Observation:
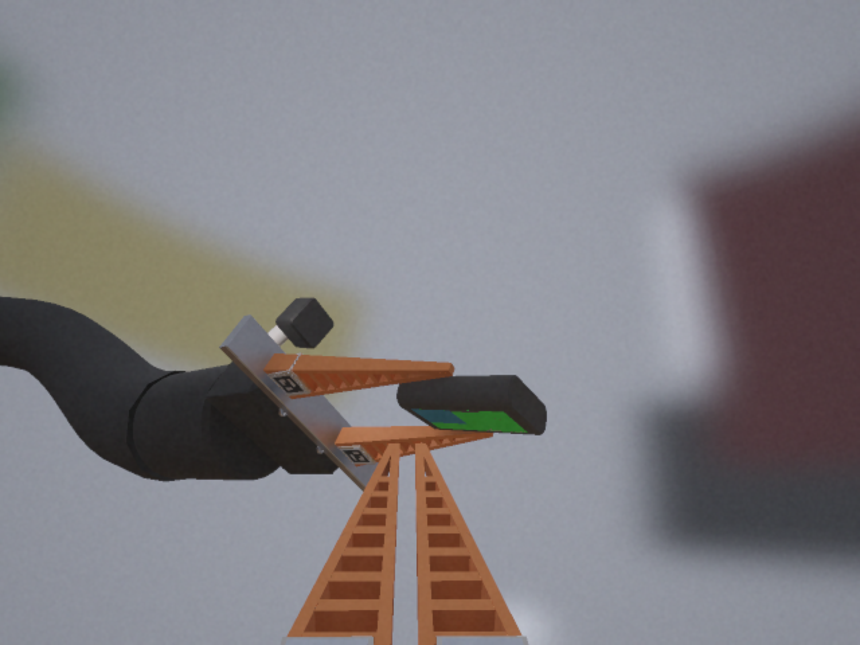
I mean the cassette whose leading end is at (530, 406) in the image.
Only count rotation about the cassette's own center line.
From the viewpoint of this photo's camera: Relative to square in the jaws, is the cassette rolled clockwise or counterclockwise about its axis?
counterclockwise
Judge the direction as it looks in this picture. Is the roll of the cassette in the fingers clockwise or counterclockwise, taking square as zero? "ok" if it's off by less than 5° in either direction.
counterclockwise
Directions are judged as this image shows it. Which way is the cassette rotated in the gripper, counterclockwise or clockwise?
counterclockwise
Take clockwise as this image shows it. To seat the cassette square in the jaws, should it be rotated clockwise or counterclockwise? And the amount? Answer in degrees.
17° clockwise
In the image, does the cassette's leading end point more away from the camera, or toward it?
toward
